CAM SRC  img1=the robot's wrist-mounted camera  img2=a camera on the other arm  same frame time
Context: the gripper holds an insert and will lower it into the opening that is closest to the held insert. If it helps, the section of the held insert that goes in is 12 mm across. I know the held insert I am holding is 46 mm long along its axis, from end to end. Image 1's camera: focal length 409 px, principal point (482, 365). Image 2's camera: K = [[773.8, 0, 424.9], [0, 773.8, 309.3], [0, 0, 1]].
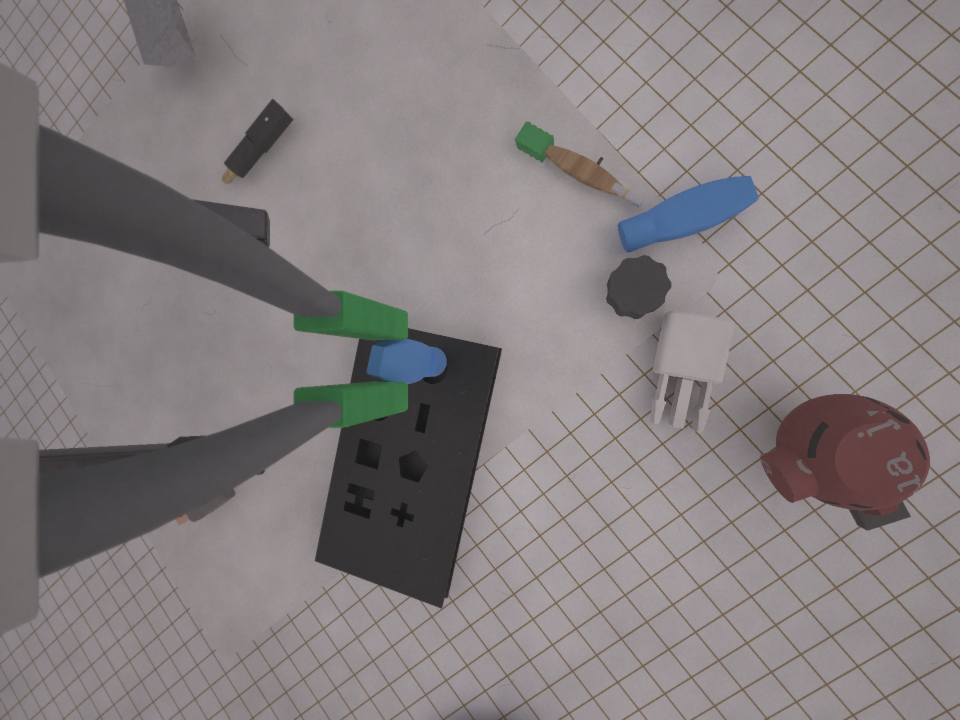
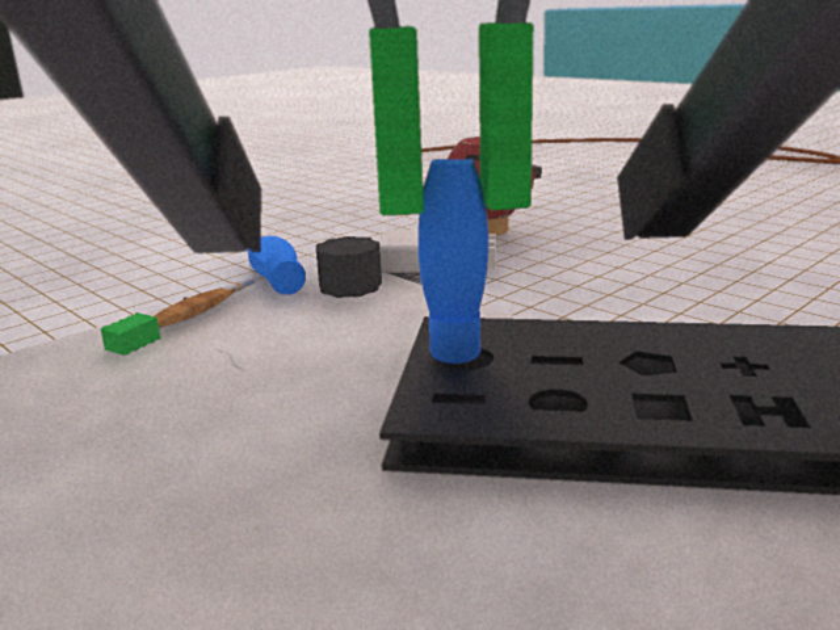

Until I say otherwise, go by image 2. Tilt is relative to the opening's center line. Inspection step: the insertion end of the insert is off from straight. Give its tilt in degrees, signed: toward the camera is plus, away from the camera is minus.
-2.3°
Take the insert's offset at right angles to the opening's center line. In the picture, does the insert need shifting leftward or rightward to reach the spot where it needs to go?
It needs shifting rightward.
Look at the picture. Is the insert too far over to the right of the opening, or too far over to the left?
left
